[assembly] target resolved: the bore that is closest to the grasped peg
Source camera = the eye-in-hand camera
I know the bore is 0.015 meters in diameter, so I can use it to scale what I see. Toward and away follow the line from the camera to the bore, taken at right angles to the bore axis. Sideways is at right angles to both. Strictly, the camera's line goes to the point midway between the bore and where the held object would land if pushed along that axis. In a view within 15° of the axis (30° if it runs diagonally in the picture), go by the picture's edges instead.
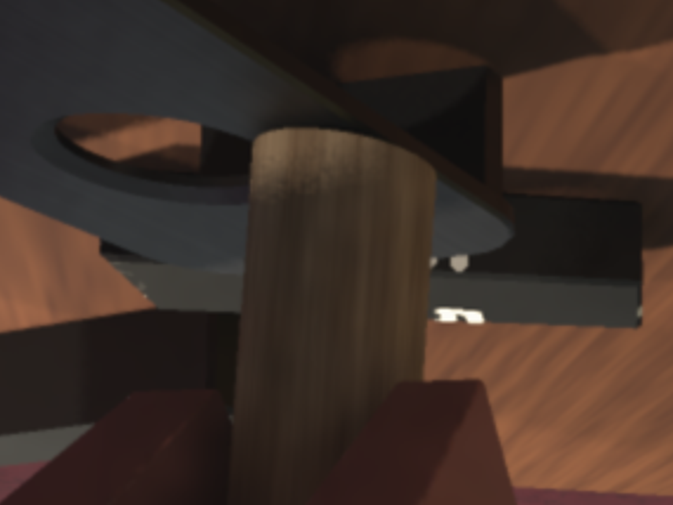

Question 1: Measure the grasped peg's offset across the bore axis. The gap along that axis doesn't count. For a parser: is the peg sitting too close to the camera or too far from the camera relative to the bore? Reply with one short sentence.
It is too close to the camera.
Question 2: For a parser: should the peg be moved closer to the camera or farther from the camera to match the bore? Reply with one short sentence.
It should be moved farther from the camera.
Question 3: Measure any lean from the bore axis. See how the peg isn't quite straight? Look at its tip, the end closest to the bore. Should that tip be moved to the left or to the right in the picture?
Left
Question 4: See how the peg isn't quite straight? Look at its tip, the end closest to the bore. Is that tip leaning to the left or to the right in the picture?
Right
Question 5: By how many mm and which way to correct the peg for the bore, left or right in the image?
12.1 mm left
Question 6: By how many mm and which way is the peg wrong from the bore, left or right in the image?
12.1 mm right
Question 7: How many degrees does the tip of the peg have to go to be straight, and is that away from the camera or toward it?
2.1°, away from the camera
